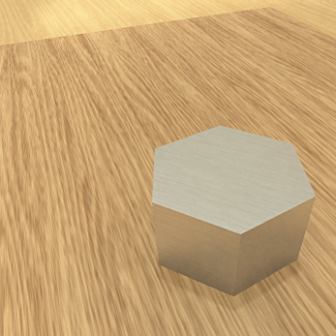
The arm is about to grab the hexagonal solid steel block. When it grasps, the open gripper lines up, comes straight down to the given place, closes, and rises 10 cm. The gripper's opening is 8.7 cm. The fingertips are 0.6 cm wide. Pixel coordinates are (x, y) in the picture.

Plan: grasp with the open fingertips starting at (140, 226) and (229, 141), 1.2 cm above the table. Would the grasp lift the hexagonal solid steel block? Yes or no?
No
